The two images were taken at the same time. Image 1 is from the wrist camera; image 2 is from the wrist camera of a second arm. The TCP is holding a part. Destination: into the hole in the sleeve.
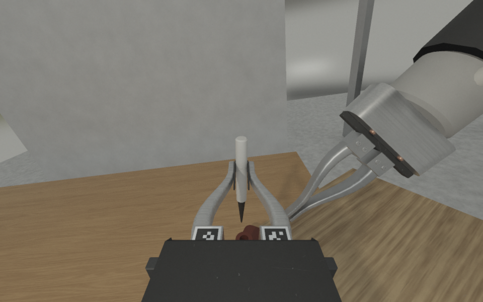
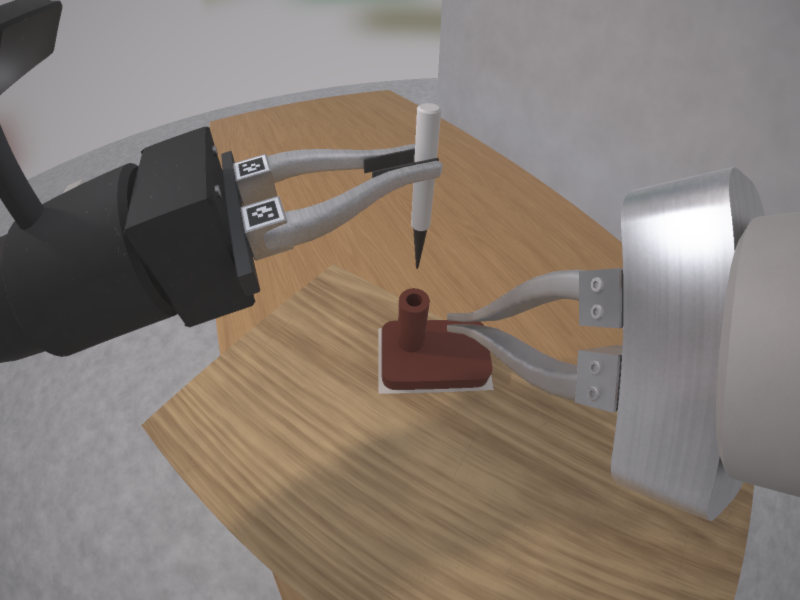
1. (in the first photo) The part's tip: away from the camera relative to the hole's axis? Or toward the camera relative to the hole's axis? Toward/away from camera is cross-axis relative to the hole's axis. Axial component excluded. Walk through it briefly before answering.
The first photo: leading end at [241, 222], hole at [244, 238]
The second photo: leading end at [417, 267], hole at [414, 299]
Let g be the gap along the axis, d the offset away from the first photo's camera, and s the offset to the right in the first photo
s ≈ -3.3 mm
In the first photo it looks 17.7 mm out along the axis: 0.56 g + 0.83 d + 0.01 s = 17.7
In the second photo it looks 0.2 mm across the axis (right is positive): 0.88 d + 0.47 s = 0.2
Solving: g = 28.7 mm, d = 2.0 mm
So: Away

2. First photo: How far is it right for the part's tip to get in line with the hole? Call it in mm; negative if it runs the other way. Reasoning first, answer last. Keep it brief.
Leading end at [241, 222], hole at [244, 238]
Gap along the axis ≈ 28.6 mm
Pushed straight in, it lands at [241, 237]
Its miss has a component of 2.6 px left
Scale that way ≈ 0.81 px/mm
Offset = 2.6 / 0.81 = 3.2 mm
So: 3.2

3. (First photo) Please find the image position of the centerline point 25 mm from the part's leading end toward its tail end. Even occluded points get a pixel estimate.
[241, 206]

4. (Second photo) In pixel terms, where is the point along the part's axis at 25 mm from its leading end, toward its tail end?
[419, 239]

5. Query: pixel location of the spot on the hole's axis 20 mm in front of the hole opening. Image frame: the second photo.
[415, 281]

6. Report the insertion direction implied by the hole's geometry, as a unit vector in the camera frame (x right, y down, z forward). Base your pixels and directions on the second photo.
[-0.02, 0.60, 0.80]

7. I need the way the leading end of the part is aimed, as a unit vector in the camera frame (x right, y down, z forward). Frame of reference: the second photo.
[-0.02, 0.60, 0.80]

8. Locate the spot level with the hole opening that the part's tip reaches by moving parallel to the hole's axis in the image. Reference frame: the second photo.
[414, 295]
